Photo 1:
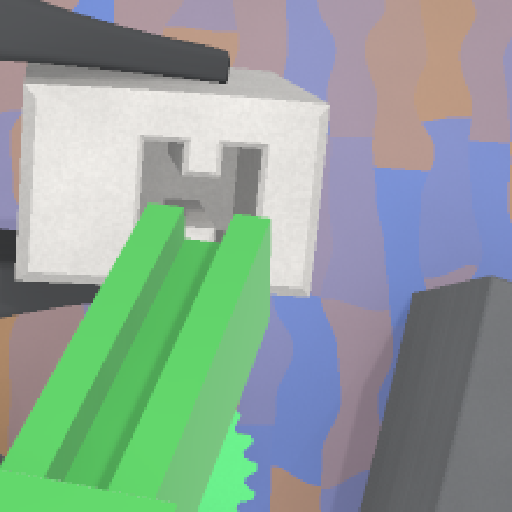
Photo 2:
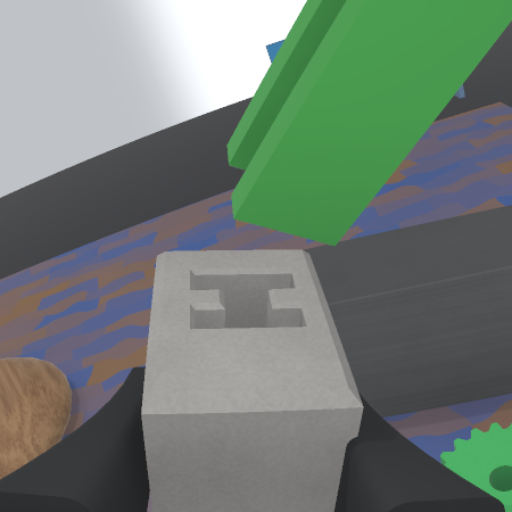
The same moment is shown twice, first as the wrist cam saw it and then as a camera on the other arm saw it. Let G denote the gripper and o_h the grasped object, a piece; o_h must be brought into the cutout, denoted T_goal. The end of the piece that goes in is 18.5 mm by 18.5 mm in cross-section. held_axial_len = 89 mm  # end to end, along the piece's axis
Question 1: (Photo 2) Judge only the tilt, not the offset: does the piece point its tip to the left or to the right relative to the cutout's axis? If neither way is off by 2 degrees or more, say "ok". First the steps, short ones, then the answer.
Tip at (278, 196)
30 mm back along its center line: (369, 57)
If it were straight, that would be at (286, 20)
The difference has a component of 80.0 px to the right
At about 6.67 px/mm, that's 80.0 / 6.67 = 12.0 mm
Its tail end leans asin(12.0 / 30) = 24° that way, so its tip points to the left
Answer: Left
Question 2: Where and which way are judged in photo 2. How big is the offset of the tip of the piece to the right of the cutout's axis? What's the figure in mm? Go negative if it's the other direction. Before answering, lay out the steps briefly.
Tip at (278, 196), cutout at (247, 295)
Gap along the axis ≈ 19.9 mm
Pushed straight in, it lands at (272, 295)
Its miss has a component of 25.2 px to the right
Scale that way ≈ 5.36 px/mm
Offset = 25.2 / 5.36 = 4.7 mm
Answer: 4.7
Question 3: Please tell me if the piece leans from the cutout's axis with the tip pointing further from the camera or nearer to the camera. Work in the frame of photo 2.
Further
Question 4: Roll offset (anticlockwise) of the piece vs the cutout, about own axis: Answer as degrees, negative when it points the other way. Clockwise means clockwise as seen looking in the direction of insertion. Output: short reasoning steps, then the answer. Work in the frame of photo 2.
Across its tip, its midline runs from (231, 182) to (321, 208)
Matched to the cutout, that would run from (231, 180) to (322, 211)
So it's rolled about 5° anticlockwise
Answer: 5
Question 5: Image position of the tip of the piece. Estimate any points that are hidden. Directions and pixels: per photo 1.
(211, 260)
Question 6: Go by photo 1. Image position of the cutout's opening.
(199, 203)
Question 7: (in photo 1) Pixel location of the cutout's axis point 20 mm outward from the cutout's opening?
(215, 230)
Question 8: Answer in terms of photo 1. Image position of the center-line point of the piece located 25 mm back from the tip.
(164, 361)
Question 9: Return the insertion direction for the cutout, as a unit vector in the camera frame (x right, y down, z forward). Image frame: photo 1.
[0.00, -0.40, 0.92]
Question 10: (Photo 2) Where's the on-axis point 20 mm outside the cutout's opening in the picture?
(250, 195)
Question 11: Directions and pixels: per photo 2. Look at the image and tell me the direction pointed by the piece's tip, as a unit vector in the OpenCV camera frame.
[-0.40, 0.57, 0.72]
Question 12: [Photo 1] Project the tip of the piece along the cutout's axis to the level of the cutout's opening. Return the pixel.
(195, 230)
